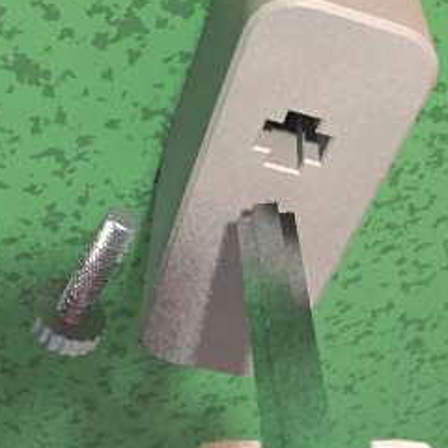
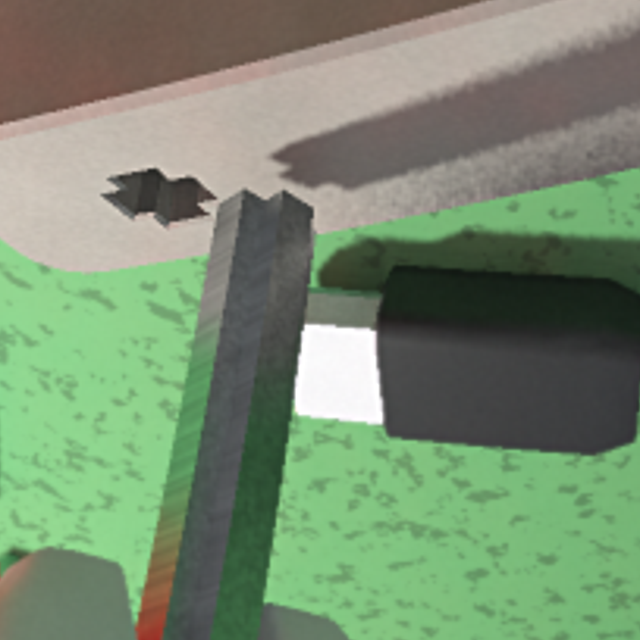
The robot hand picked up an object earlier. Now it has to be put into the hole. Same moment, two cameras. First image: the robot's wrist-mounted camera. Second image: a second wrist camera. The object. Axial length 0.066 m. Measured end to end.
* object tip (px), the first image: (265, 221)
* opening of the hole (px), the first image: (293, 143)
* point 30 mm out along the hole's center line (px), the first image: (299, 290)
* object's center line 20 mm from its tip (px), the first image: (280, 328)
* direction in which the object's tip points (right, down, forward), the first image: [-0.13, -0.78, 0.61]
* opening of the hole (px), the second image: (161, 199)
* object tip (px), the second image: (267, 216)
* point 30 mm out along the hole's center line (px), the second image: (109, 485)
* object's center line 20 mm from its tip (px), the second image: (238, 400)
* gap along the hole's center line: 4.2 mm
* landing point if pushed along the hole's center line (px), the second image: (272, 178)
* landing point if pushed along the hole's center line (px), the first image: (265, 204)
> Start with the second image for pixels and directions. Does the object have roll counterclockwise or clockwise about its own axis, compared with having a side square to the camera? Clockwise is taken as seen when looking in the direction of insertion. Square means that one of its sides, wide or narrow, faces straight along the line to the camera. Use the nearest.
clockwise
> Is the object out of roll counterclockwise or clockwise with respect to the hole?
counterclockwise
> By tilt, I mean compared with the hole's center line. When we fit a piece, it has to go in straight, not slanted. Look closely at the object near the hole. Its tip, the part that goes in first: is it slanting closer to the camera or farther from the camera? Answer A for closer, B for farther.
B
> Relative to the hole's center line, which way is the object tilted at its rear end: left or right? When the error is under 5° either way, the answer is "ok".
ok
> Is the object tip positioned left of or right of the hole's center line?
right
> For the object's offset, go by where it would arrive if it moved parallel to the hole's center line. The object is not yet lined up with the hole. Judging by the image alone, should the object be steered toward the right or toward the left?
Toward the left
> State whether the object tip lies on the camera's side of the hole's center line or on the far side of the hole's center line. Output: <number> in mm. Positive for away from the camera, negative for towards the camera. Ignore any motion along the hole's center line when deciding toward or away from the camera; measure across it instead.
-7.2
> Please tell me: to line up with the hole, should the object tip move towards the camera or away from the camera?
away
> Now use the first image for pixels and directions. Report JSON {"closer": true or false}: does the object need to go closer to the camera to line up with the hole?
{"closer": true}
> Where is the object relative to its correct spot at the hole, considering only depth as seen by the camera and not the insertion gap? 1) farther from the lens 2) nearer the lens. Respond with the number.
1
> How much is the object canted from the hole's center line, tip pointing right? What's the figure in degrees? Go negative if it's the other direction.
-6
